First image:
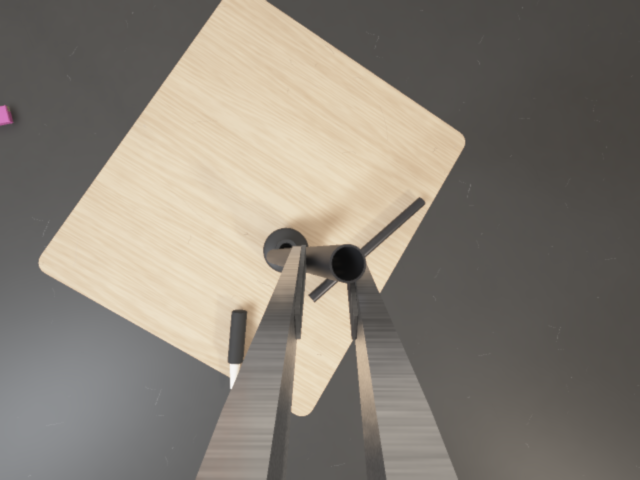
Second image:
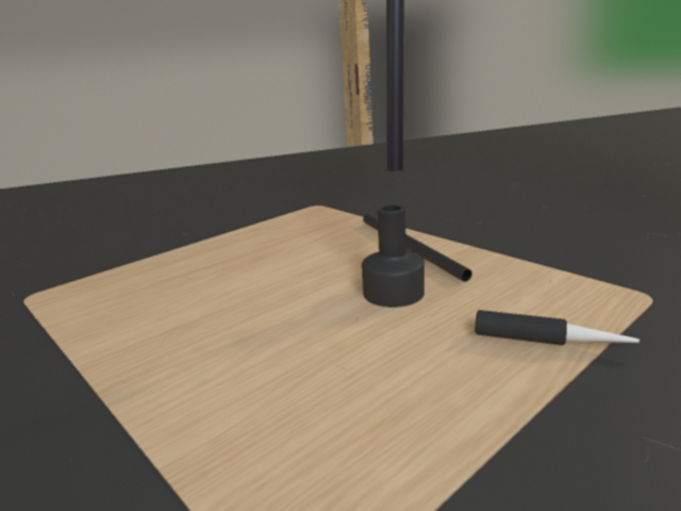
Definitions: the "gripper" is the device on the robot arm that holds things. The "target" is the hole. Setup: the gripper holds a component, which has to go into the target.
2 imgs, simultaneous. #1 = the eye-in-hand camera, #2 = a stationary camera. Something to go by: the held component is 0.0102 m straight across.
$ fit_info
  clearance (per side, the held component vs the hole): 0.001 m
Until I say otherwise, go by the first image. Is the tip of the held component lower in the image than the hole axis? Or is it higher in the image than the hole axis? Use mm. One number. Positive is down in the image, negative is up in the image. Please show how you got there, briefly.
Tip at [273, 256], hole at [286, 250]
Gap along the axis ≈ 27.3 mm
Pushed straight in, it lands at [274, 256]
Its miss has a component of 6.0 px down in the image
Scale that way ≈ 1.24 px/mm
Offset = 6.0 / 1.24 = 4.8 mm
So: 4.8

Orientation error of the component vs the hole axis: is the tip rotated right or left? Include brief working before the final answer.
Tip at [273, 256]
50 mm back along its center line: [284, 257]
If it were straight, that would be at [270, 257]
The difference has a component of 14.0 px right
At about 1.78 px/mm, that's 14.0 / 1.78 = 7.9 mm
Its tail end leans asin(7.9 / 50) = 9° that way, so its tip points left
So: Left

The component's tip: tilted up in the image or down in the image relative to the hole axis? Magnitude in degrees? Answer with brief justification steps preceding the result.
Tip at [273, 256]
50 mm back along its center line: [284, 257]
If it were straight, that would be at [270, 257]
The difference has a component of 0.1 px up in the image
At about 1.76 px/mm, that's 0.1 / 1.76 = 0.1 mm
Its tail end leans asin(0.1 / 50) = 0° that way
So: 0°

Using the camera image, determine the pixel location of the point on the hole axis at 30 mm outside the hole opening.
[286, 249]

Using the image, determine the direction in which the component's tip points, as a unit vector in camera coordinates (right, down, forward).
[-0.28, 0.04, 0.96]

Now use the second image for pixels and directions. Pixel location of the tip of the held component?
[394, 170]

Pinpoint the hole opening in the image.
[391, 208]

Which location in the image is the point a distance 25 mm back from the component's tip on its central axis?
[394, 128]

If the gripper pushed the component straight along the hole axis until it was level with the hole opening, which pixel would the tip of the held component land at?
[395, 213]

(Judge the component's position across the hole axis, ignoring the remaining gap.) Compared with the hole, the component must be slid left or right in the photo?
Left

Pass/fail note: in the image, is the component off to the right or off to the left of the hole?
Off to the right

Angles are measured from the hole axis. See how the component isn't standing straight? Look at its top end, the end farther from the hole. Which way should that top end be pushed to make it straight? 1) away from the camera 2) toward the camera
2
